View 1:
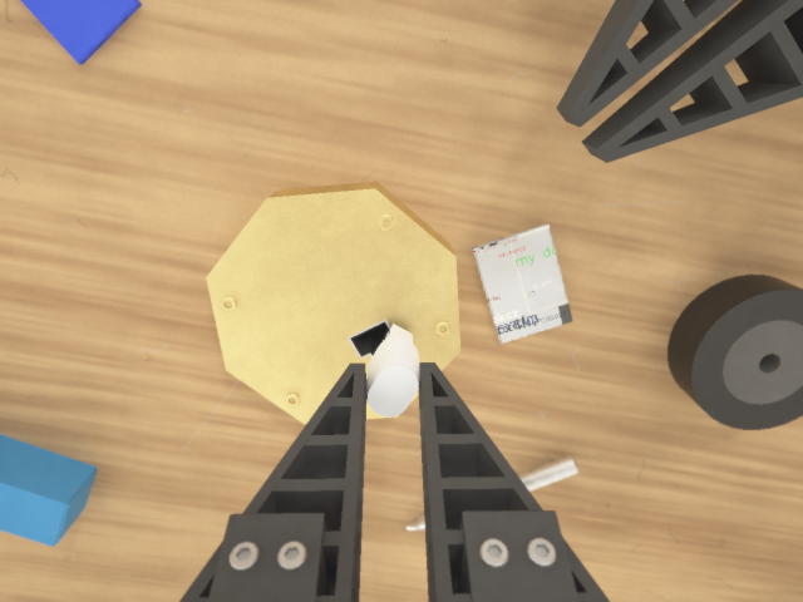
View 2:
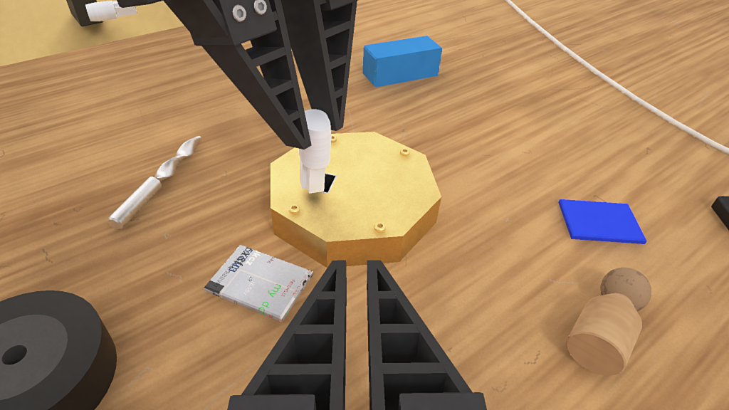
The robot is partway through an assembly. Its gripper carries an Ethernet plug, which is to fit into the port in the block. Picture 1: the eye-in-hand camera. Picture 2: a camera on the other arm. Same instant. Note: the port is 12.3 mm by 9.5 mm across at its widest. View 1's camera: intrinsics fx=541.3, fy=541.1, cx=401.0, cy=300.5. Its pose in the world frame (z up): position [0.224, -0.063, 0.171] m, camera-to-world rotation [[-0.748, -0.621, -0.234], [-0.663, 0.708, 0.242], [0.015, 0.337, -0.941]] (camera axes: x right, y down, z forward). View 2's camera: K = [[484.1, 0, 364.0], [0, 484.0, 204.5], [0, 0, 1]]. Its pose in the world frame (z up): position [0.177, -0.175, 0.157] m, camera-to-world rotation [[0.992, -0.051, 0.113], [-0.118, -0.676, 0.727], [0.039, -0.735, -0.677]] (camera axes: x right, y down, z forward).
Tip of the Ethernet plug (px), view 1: x=393, y=344
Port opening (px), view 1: x=373, y=339
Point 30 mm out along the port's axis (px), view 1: x=369, y=386
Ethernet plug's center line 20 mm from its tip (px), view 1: x=393, y=369
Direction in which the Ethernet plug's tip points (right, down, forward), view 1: [-0.01, -0.26, 0.96]
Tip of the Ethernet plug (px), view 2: x=313, y=183
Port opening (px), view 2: x=324, y=182
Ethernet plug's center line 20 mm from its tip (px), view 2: x=314, y=148
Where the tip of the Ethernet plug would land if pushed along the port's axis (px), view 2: x=313, y=188
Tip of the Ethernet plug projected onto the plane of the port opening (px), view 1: x=393, y=340

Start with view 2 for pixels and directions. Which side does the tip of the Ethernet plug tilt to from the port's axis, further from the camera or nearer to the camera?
Further

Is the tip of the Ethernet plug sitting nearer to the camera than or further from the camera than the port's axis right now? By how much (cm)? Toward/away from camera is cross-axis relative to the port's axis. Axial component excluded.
0.41 cm nearer

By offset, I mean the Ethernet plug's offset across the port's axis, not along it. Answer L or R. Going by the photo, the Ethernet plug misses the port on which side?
L

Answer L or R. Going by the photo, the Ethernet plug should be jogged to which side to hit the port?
R

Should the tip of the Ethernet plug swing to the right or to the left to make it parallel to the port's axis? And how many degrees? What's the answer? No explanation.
3° right

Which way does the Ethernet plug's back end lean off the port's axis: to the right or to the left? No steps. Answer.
Right

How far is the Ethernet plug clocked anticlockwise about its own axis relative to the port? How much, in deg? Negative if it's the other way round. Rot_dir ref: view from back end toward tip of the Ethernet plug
33

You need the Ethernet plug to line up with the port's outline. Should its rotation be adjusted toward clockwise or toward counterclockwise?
It should be adjusted toward clockwise.
